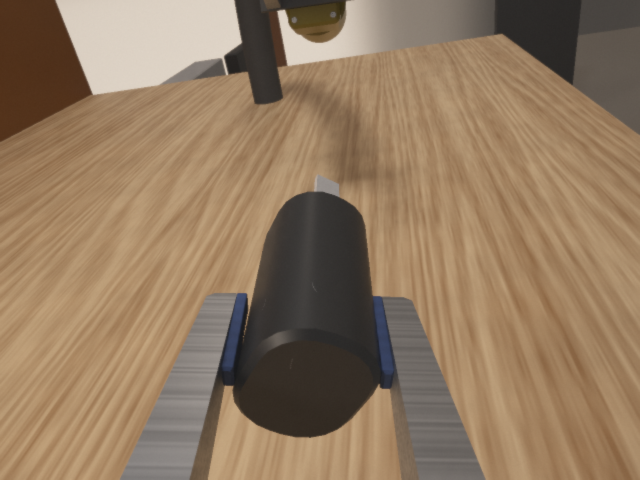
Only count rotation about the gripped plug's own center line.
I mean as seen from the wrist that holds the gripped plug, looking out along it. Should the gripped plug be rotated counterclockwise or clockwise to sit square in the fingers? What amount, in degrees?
counterclockwise, 25 degrees

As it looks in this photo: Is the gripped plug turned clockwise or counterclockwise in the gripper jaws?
clockwise

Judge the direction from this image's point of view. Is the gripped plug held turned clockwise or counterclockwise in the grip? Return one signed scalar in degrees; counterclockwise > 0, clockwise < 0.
-25

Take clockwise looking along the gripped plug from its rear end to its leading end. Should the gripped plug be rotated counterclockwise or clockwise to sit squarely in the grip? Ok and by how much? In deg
counterclockwise, 25 degrees
